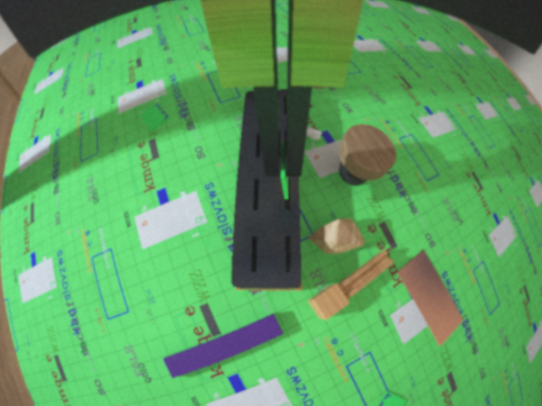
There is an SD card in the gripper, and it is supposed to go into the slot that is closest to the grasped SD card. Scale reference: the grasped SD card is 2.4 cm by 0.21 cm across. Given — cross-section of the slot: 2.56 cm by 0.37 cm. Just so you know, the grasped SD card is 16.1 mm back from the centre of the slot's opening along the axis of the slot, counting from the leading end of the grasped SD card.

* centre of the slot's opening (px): [287, 193]
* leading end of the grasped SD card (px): [286, 182]
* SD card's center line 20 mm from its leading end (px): [284, 168]
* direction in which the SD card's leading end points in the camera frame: [0.09, 0.33, 0.94]
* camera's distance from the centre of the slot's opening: 18.9 cm
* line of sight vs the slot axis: 24.5°
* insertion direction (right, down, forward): [0.04, 0.33, 0.94]
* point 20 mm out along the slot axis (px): [286, 181]
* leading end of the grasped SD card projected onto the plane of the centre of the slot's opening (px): [286, 192]
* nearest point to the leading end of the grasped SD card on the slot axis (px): [286, 183]
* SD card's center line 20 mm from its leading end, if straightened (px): [285, 168]
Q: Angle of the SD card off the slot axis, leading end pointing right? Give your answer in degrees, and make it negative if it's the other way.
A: +2.4
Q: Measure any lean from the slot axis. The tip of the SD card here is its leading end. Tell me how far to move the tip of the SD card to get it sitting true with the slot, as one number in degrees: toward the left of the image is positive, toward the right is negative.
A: 2.4°
